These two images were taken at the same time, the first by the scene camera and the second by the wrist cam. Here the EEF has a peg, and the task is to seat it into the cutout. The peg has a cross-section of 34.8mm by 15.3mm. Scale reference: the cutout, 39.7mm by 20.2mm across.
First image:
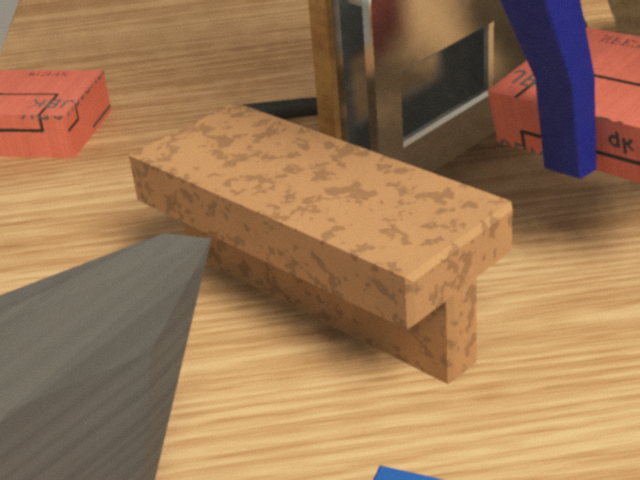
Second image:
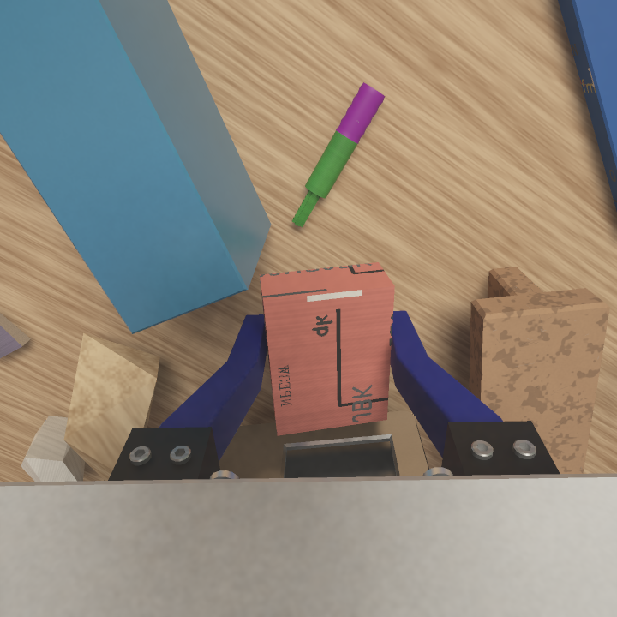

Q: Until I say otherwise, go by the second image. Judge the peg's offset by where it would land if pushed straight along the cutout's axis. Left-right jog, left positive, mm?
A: -1 mm
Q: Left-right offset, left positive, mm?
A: 1 mm
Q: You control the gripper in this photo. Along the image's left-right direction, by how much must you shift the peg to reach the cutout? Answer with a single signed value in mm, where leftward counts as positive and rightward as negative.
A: -1 mm
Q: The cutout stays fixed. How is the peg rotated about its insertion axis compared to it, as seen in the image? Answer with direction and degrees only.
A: counterclockwise 10 degrees
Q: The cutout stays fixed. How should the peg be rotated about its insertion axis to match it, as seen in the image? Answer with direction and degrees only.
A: clockwise 10 degrees
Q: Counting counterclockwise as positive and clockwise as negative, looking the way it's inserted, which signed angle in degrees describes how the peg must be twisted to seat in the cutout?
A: -10°
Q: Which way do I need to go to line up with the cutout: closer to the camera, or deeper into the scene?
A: Deeper into the scene.
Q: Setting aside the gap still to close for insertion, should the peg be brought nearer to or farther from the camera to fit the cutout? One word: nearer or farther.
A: farther
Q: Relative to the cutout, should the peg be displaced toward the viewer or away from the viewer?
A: Away from the viewer
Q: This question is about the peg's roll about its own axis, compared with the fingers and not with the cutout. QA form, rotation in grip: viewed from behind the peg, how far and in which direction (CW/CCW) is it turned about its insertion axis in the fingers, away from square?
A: 10° CCW
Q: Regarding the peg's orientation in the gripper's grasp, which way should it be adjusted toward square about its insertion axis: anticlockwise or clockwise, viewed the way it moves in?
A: Clockwise
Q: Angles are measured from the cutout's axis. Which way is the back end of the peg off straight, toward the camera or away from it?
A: Toward the camera, by 5°.
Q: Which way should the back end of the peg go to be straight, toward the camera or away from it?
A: Away from the camera, by 5°.
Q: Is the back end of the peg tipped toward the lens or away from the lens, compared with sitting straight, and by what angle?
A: Toward the lens, 5°
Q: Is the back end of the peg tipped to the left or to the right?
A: right
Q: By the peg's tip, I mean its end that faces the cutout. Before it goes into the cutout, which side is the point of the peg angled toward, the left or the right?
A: It's angled toward the left.
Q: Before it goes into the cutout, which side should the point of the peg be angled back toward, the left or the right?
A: It should be angled back toward the right.
